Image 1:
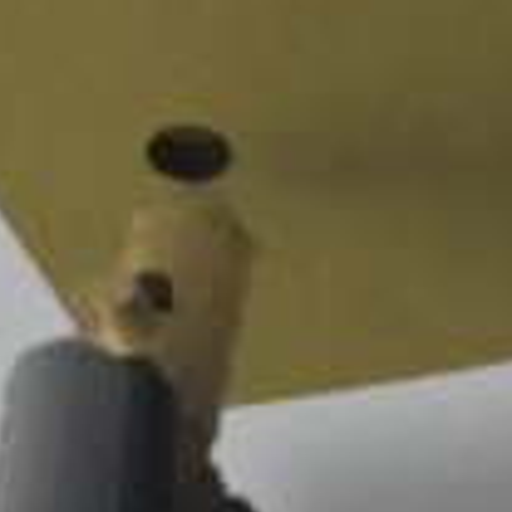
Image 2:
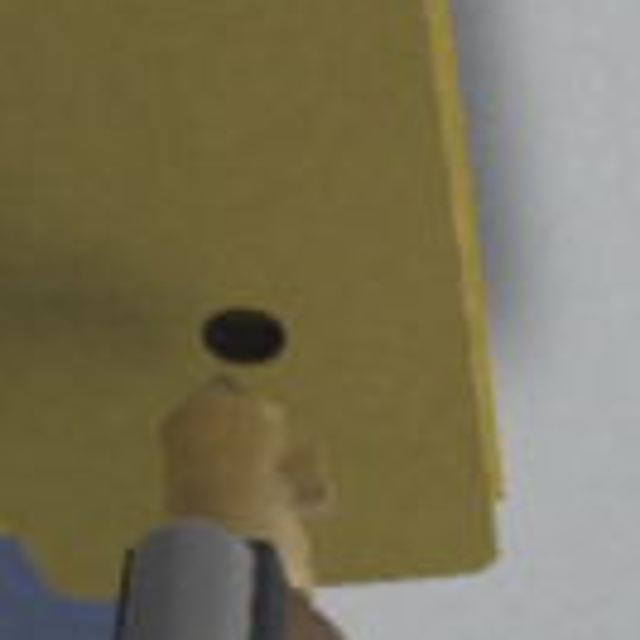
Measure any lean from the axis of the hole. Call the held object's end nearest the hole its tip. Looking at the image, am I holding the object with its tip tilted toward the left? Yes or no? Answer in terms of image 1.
No
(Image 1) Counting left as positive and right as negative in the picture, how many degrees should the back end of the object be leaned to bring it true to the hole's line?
-9°
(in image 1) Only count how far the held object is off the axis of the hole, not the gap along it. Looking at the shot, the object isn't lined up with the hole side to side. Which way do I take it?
Left
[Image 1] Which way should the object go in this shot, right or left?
It should go left.
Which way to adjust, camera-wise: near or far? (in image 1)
Far.
